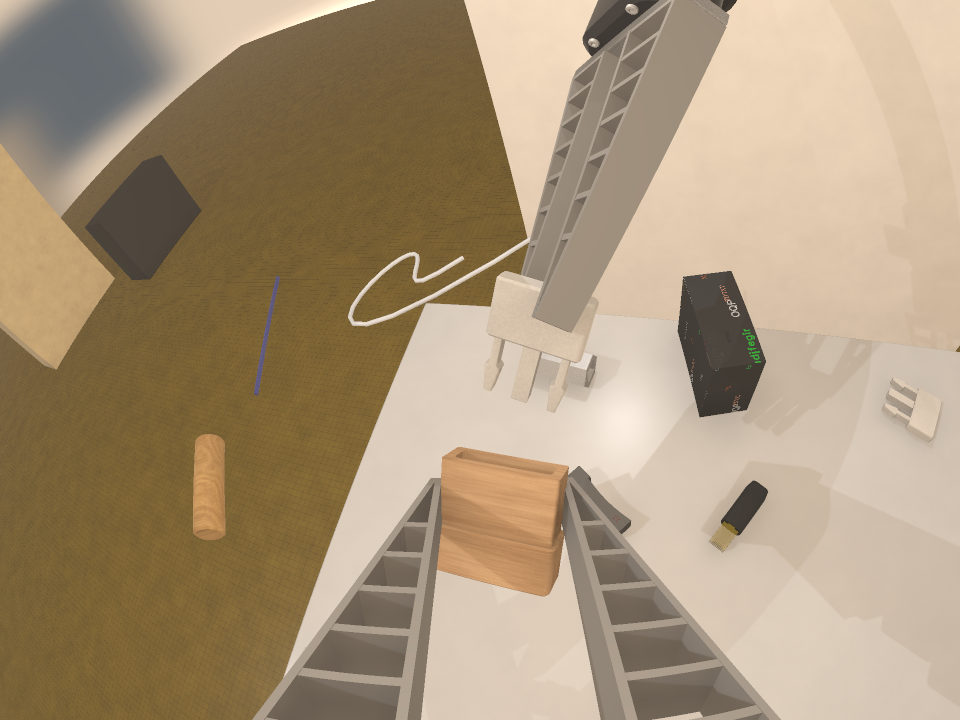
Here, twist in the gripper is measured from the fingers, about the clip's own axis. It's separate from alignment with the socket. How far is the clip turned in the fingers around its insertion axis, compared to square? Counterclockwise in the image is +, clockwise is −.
-30.4°

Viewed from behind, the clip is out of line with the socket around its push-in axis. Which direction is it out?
Counterclockwise

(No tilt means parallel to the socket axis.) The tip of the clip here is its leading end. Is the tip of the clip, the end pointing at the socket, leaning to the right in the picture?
No

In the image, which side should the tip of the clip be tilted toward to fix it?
Right

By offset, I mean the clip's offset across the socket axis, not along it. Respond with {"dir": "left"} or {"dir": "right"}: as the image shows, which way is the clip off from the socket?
{"dir": "right"}

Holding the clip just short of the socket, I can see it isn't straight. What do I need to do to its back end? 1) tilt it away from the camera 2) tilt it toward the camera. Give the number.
1

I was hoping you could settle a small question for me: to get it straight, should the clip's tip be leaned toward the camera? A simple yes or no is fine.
Yes

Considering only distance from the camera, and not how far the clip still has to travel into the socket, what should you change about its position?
Move it closer to the camera

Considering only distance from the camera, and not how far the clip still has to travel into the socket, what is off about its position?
It is too far from the camera

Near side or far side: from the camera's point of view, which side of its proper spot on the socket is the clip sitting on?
Far side
